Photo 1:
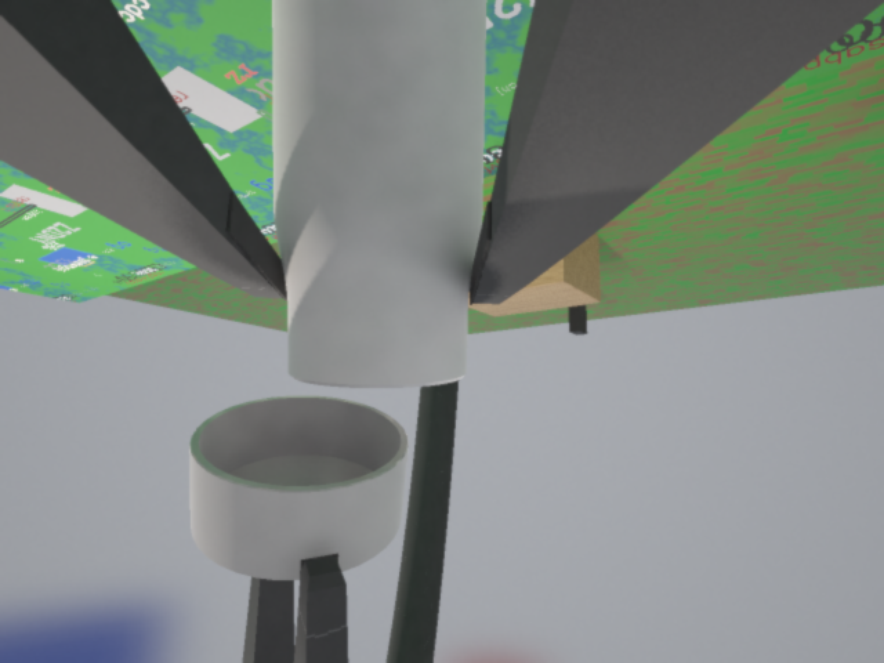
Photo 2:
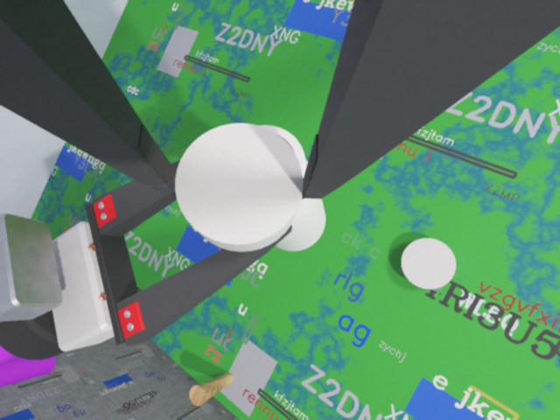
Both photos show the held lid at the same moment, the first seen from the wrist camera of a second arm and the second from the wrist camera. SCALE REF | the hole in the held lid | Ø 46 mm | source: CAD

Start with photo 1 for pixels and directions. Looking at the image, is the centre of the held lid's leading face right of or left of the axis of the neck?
left

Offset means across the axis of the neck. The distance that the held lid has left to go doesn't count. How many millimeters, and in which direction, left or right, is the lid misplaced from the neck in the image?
18 mm, left

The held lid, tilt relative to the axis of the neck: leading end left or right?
right

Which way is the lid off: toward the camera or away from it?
Toward the camera, 8 mm.

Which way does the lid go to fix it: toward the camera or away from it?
Away from the camera, 8 mm.

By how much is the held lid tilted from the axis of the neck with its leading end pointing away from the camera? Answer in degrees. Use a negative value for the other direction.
-12

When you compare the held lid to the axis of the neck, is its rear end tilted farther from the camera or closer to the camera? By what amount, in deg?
12° farther
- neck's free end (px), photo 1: (379, 374)
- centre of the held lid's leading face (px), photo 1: (304, 434)
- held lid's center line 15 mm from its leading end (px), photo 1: (301, 490)
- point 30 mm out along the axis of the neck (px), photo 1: (378, 489)
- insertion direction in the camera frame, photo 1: [0.01, -1.00, -0.07]
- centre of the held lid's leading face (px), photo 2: (243, 196)
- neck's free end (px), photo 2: (259, 165)
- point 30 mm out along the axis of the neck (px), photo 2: (243, 138)
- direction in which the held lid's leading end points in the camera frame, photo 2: [-0.03, 0.25, 0.97]
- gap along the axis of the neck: 13 mm
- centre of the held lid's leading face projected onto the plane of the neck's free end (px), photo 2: (250, 203)
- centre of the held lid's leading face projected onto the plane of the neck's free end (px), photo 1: (304, 380)

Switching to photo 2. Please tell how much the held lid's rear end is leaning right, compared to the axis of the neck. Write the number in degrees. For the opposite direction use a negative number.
12

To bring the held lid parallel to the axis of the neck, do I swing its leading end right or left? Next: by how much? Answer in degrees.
12° right
